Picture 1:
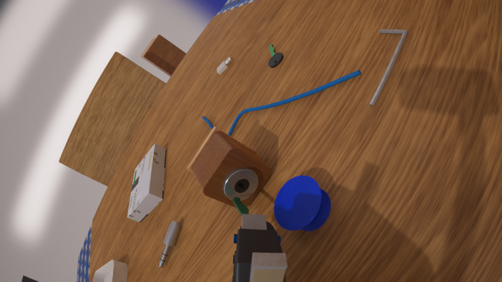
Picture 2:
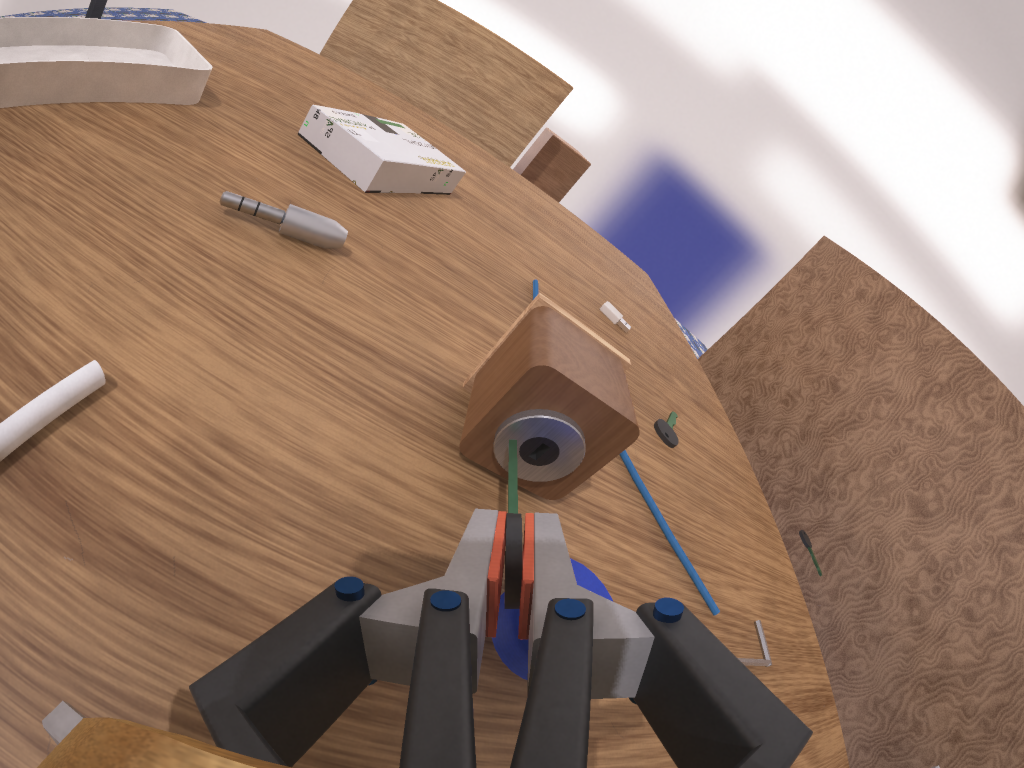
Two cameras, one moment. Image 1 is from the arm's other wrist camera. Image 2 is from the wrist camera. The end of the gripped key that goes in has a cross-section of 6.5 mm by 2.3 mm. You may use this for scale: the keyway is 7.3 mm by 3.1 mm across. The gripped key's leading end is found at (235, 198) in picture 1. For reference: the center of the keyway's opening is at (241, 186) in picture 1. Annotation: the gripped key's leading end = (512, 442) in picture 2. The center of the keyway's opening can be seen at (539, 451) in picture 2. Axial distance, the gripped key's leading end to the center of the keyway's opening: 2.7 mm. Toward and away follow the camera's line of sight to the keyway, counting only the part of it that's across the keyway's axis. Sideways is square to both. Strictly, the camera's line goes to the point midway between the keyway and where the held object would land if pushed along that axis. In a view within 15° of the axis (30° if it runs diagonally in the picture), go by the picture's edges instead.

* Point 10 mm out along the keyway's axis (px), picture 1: (247, 192)
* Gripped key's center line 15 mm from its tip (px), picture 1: (242, 208)
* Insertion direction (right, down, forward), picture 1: [-0.43, -0.33, 0.84]
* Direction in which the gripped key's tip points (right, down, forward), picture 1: [-0.37, -0.28, 0.89]
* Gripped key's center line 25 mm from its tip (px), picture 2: (512, 504)
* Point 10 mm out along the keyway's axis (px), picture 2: (538, 475)
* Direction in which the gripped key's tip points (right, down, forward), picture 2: [0.00, -0.52, 0.85]
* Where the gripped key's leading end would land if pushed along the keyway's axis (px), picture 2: (513, 436)
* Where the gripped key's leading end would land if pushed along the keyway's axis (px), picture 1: (234, 196)

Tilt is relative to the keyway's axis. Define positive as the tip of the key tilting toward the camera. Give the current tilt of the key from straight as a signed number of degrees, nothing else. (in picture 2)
-4

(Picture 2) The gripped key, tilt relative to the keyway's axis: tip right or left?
Left

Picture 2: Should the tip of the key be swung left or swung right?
It should be swung right.

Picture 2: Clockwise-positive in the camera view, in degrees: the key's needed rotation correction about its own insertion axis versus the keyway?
35°

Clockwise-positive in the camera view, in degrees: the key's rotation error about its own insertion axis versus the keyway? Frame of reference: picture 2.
-35°

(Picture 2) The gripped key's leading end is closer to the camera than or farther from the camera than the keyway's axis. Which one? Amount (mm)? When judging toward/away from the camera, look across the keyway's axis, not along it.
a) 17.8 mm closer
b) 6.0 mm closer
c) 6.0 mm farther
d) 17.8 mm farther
b

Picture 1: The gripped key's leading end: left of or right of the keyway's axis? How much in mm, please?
9.5 mm left

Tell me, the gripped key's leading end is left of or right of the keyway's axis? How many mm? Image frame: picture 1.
9.5 mm left
